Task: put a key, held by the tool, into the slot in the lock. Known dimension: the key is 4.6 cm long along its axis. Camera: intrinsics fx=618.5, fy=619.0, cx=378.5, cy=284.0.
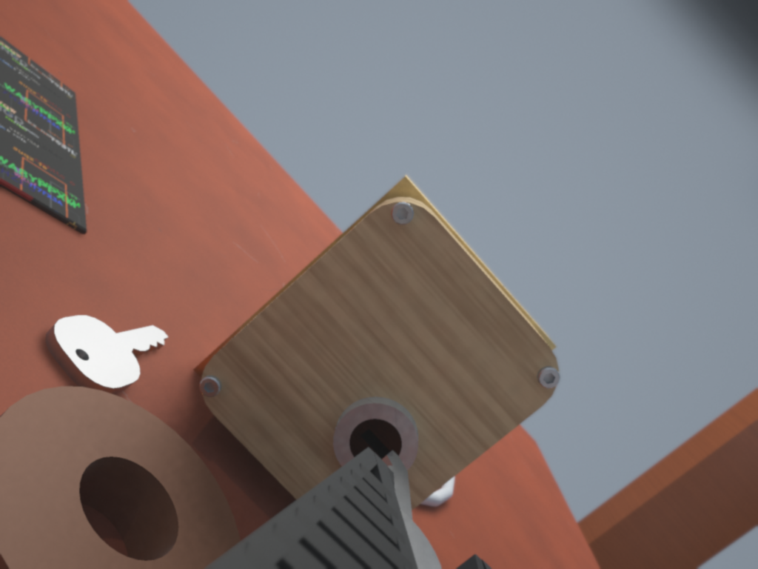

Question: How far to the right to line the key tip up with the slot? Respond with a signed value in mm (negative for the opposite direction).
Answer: -4.5
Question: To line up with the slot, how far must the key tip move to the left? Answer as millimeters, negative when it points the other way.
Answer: 4.5
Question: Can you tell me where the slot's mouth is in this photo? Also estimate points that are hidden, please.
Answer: [375, 443]
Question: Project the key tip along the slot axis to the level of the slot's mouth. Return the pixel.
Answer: [393, 432]
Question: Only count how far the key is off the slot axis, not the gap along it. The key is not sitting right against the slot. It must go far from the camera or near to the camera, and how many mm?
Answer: Far from the camera, by 3.8 mm.
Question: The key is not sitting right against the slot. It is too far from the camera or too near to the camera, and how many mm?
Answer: Too near to the camera, by 3.8 mm.
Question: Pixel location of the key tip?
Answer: [392, 456]
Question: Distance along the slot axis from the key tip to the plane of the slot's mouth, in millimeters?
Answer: 14.3 mm
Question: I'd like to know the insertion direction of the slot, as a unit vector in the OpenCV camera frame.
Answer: [0.05, -0.18, 0.98]
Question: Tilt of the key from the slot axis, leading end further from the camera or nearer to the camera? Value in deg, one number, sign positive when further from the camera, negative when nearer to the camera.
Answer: -3
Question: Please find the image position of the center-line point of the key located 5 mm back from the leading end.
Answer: [392, 467]
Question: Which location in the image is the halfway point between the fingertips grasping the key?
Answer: [404, 537]
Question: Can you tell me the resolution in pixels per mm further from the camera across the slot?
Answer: 3.5
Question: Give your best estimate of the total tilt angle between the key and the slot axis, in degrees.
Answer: 5
